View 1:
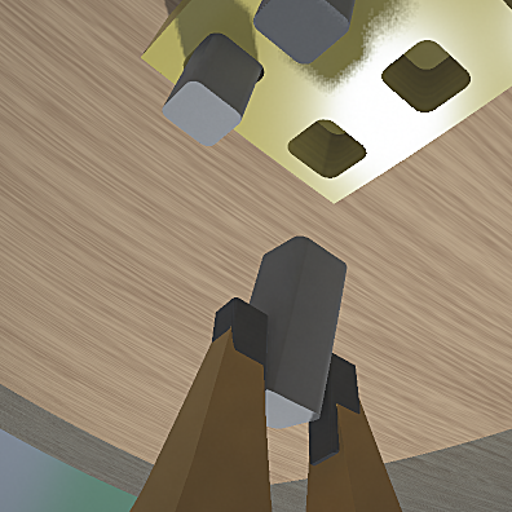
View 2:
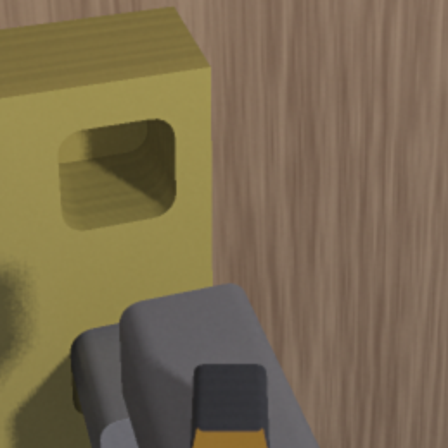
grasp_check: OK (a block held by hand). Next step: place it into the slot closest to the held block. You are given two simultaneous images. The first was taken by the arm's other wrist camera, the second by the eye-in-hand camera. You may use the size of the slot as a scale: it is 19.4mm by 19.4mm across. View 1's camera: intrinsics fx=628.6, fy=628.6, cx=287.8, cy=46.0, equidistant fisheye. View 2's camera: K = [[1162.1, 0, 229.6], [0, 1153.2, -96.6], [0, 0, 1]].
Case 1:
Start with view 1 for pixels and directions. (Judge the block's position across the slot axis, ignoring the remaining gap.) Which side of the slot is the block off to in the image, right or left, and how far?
Right, 0.8 mm
